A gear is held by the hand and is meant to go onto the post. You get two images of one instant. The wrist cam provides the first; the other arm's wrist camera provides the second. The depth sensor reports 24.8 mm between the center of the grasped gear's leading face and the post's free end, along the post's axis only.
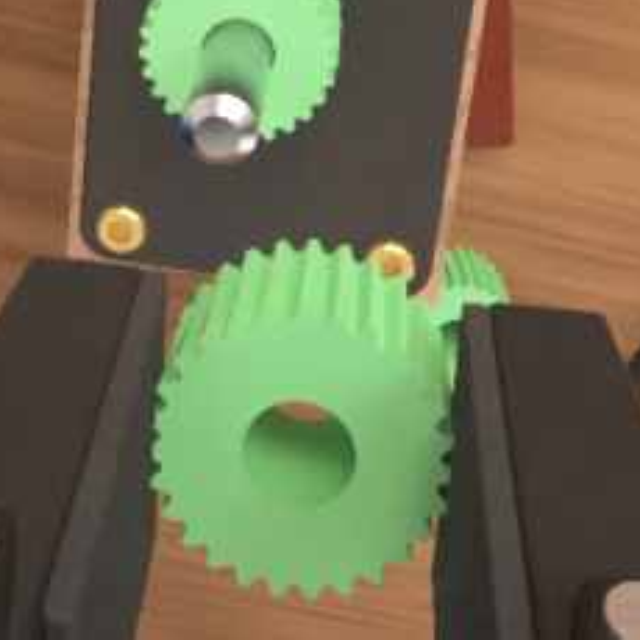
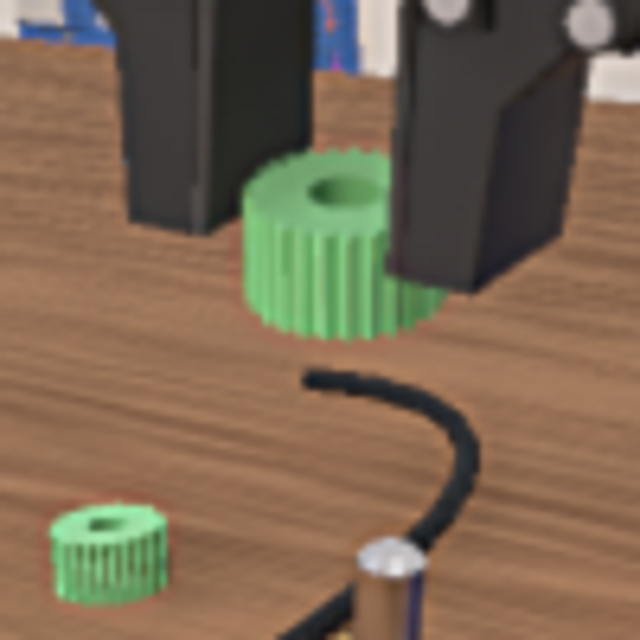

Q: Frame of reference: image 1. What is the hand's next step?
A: Tilt the gear's tail end 2 degrees right and 8 degrees away from the camera, pivoting on its leading end. Shift the gear 11 mm left and 6 mm towards the camera. Then guide it straight on.
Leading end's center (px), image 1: (309, 372)
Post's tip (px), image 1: (217, 136)
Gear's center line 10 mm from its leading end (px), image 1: (300, 439)
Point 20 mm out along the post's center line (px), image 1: (189, 248)
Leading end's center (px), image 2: (345, 292)
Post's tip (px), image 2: (392, 547)
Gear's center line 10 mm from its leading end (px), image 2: (345, 209)
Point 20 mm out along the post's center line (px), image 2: (401, 373)
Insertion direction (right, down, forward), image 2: [-0.05, 0.94, 0.34]
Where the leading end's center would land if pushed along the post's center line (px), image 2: (336, 503)
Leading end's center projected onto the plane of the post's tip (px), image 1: (321, 212)
